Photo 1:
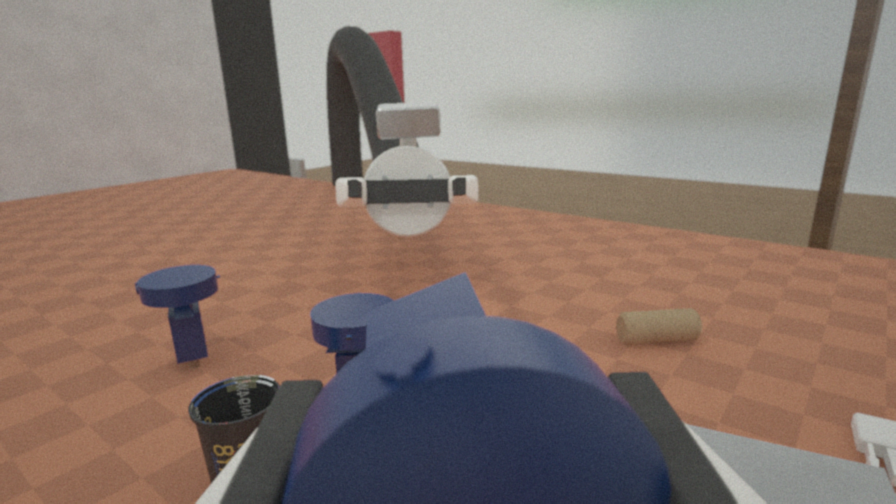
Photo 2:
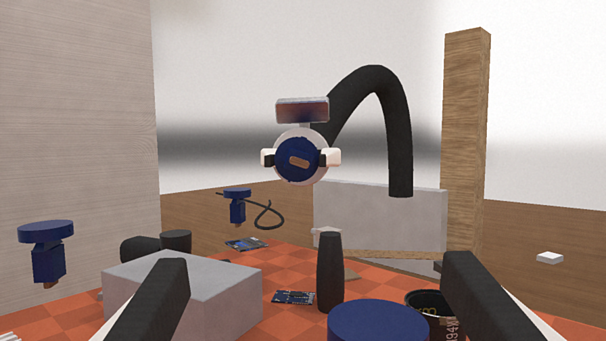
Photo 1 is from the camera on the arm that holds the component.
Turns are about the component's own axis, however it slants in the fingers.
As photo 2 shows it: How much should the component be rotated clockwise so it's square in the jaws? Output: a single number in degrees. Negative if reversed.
-19
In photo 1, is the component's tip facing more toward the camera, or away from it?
Away
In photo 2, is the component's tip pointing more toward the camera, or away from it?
Toward
